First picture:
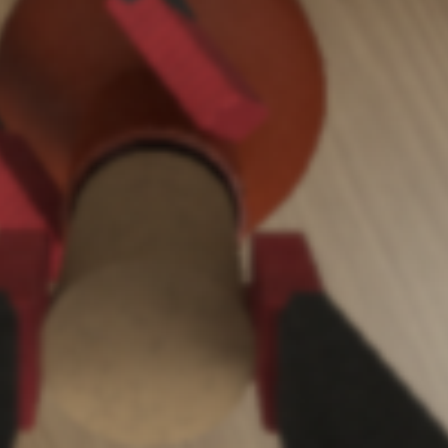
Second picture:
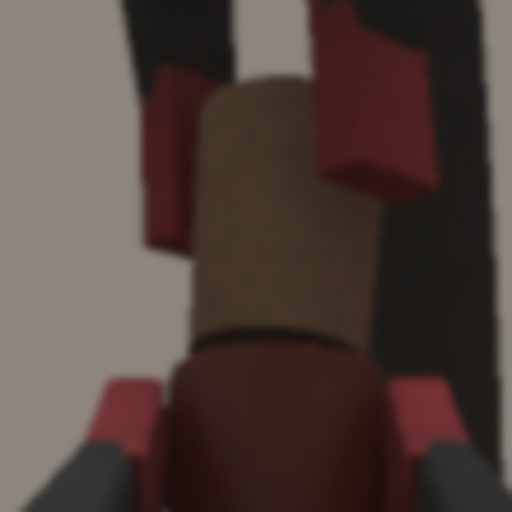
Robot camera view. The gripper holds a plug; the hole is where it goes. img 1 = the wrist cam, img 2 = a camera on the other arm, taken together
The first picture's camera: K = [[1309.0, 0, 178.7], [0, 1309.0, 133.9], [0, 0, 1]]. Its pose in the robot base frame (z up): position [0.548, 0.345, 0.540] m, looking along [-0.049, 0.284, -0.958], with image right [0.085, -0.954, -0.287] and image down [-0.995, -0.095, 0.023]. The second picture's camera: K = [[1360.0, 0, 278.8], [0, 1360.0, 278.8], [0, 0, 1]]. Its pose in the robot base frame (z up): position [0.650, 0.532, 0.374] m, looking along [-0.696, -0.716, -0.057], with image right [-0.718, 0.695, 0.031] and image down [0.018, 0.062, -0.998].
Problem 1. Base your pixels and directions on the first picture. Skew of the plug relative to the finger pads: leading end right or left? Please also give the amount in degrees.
Right, 1 degree

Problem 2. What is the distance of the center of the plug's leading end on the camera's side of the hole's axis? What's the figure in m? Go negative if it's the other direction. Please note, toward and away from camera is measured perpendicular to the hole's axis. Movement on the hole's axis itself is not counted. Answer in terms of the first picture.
-0.0001

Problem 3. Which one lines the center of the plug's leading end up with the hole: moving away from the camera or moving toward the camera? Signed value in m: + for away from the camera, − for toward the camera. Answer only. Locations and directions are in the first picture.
-0.0001

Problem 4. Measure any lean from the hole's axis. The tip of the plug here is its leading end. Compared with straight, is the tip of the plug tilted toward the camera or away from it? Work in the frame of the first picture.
The tip is tilted 5° toward the camera.

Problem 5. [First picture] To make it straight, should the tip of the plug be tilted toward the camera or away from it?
The tip should be tilted 5° away from the camera.
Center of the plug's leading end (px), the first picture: [154, 224]
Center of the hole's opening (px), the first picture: [154, 218]
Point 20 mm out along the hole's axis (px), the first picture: [153, 272]
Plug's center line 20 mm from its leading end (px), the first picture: [151, 291]
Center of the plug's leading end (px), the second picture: [276, 358]
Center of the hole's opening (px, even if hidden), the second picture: [275, 374]
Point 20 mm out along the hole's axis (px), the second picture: [275, 235]
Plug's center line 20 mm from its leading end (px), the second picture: [286, 224]
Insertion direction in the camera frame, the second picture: [0.00, 0.94, -0.35]
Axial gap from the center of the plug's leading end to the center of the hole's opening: 0.0022 m
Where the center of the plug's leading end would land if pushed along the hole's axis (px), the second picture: [276, 374]
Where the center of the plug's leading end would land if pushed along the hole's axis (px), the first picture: [154, 219]

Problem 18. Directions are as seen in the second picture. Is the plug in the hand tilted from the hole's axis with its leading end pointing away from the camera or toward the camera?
Toward

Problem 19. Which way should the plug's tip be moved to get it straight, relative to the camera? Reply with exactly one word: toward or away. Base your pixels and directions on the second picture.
away
